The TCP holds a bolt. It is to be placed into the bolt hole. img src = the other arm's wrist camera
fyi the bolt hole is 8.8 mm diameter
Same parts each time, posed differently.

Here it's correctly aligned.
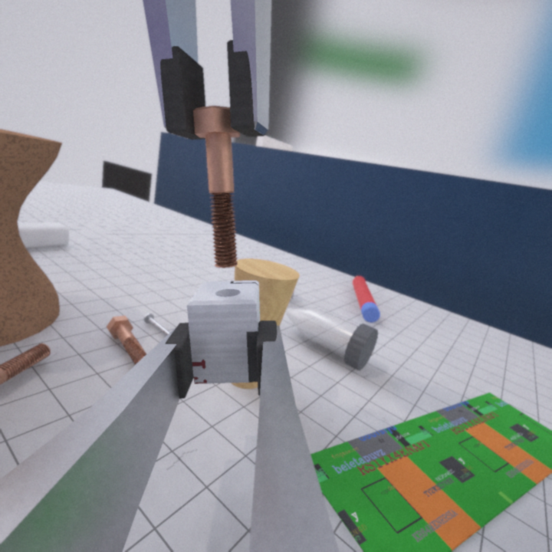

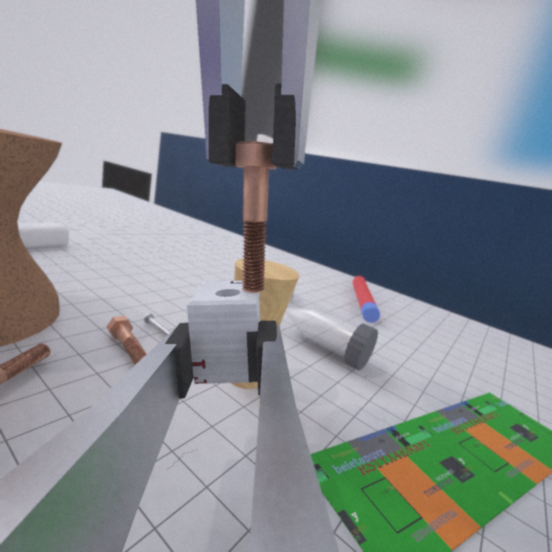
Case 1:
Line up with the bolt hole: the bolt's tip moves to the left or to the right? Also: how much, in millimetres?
left, 9 mm
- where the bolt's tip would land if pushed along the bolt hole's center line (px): (253, 290)
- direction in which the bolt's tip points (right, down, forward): [-0.05, 0.97, 0.26]

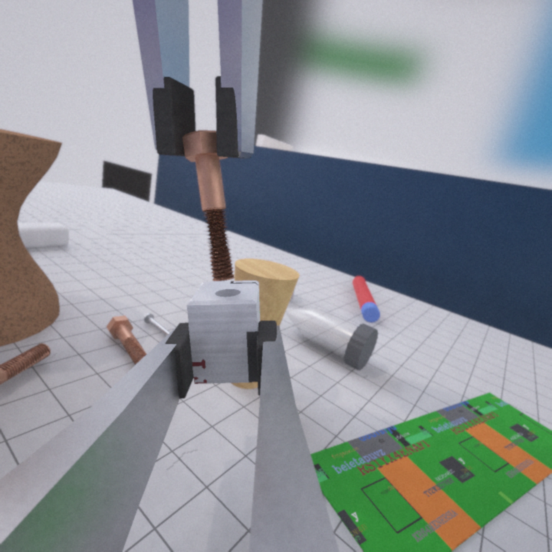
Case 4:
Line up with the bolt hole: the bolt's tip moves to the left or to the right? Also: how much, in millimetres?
right, 1 mm
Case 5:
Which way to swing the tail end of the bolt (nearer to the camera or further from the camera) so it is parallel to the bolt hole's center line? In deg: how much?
nearer, 6.8°
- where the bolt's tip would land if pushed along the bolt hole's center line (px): (224, 291)
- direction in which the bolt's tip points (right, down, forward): [0.11, 0.98, 0.16]

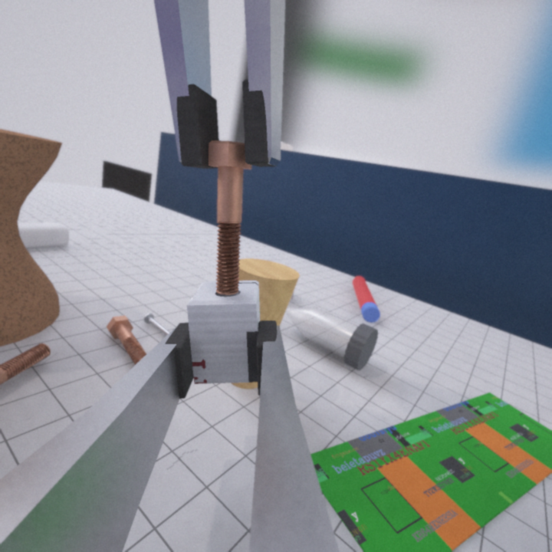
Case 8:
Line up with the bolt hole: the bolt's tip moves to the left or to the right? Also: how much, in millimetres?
0 mm
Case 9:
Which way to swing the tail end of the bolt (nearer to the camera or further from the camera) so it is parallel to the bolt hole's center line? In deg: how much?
further, 1.2°
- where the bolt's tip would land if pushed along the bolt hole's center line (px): (227, 292)
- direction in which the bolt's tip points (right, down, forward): [-0.07, 0.96, 0.27]

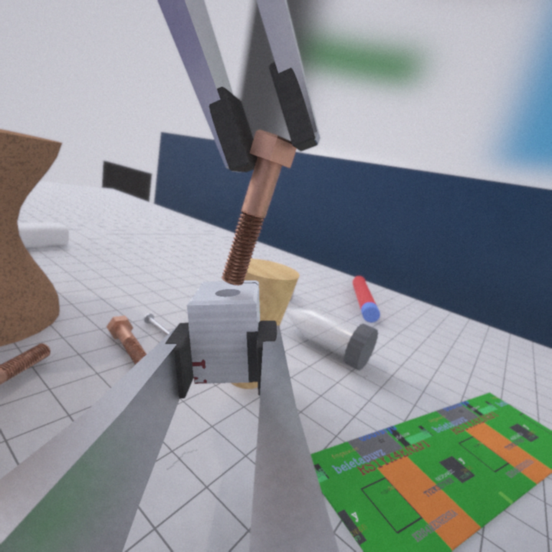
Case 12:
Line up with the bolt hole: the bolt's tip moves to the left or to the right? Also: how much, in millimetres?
left, 2 mm
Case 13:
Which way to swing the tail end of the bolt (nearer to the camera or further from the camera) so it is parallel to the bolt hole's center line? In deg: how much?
further, 6.1°
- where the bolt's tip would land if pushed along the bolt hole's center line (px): (232, 293)
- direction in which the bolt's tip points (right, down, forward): [-0.32, 0.90, 0.30]

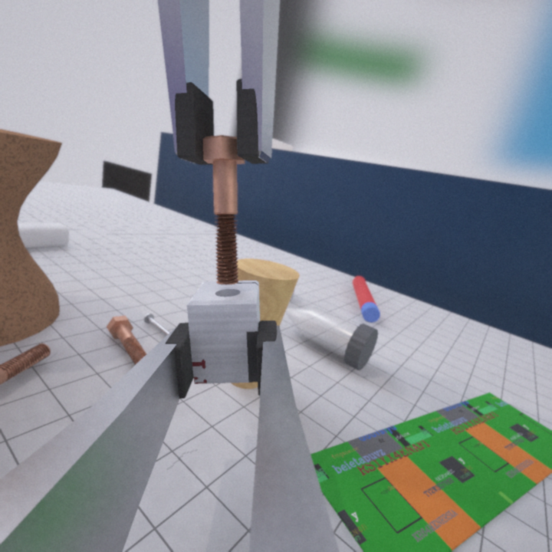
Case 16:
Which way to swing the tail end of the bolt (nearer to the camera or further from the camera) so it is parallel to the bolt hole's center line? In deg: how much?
nearer, 3.8°
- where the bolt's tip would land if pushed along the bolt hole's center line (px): (227, 289)
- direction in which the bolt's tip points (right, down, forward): [-0.01, 0.98, 0.19]

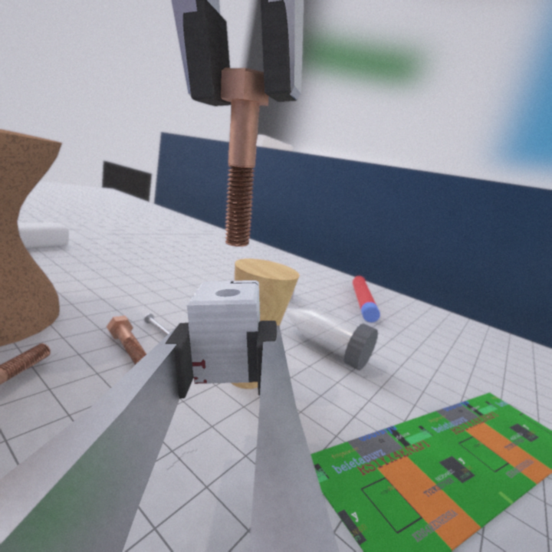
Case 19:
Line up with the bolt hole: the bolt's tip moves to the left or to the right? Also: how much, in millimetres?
left, 4 mm
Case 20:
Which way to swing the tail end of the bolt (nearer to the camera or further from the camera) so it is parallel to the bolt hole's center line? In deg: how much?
further, 8.4°
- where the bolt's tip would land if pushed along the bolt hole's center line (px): (239, 294)
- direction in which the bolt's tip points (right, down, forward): [-0.10, 0.92, 0.38]

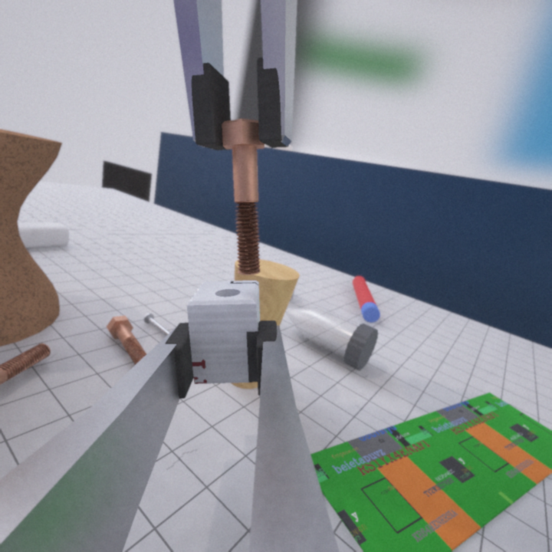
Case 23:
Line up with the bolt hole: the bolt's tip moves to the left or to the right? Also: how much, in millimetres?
left, 8 mm
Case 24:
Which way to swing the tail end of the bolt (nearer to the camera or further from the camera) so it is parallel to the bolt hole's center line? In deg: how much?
nearer, 1.0°
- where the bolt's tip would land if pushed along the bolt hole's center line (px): (249, 290)
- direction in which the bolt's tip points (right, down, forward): [0.02, 0.97, 0.25]
